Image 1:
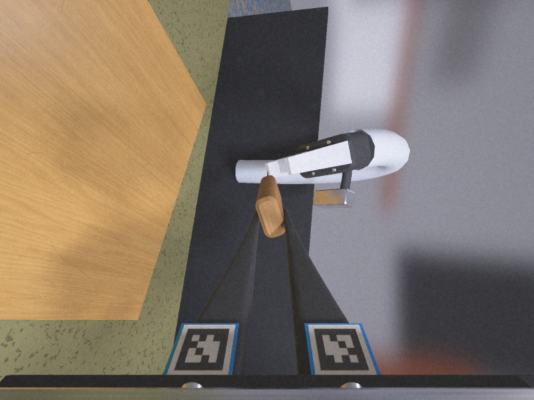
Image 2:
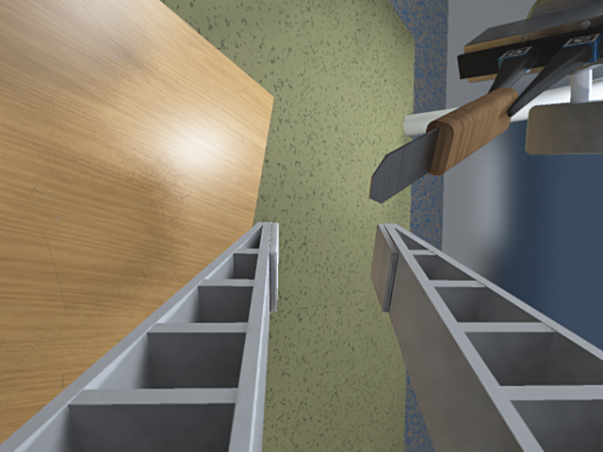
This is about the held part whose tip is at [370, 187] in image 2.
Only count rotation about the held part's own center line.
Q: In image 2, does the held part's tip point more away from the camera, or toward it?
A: Toward
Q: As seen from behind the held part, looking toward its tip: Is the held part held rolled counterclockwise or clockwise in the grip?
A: Counterclockwise
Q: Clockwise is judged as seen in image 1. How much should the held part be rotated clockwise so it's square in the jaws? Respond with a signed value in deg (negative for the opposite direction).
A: 18
